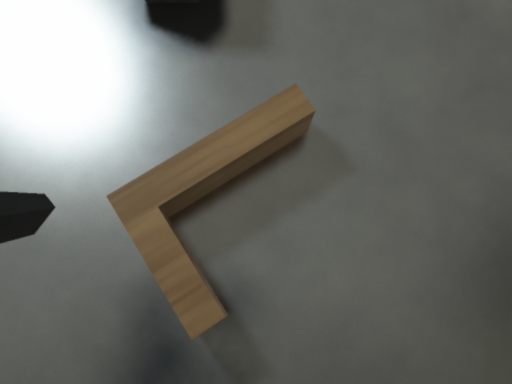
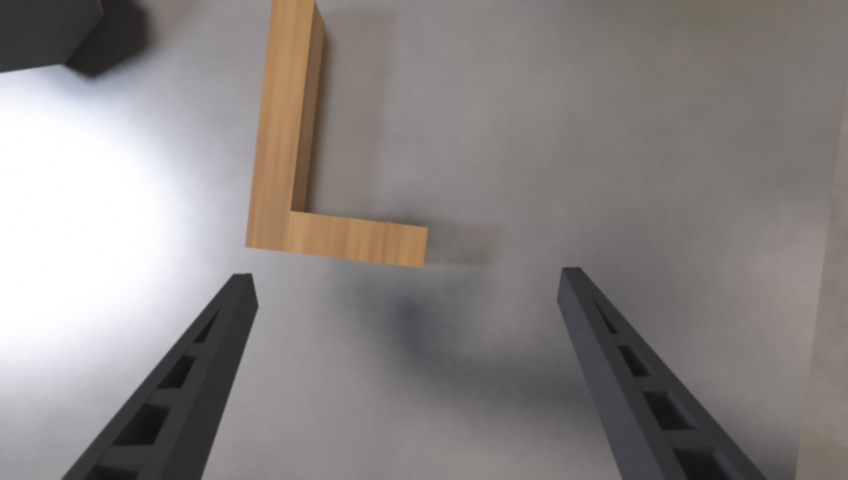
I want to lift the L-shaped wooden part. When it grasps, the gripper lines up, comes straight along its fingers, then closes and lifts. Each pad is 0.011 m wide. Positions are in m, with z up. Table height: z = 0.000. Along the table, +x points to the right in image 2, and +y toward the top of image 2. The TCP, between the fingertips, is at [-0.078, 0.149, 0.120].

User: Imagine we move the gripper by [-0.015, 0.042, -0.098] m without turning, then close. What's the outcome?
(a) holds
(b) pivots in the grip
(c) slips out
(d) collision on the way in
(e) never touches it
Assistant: d

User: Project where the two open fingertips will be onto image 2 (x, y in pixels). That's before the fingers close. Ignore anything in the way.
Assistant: [284, 166] and [463, 164]

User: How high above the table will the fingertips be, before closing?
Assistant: 0.022 m

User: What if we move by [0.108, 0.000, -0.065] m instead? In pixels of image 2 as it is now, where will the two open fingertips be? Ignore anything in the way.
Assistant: [588, 267] and [788, 263]

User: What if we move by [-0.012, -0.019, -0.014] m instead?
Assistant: [226, 352] and [501, 346]
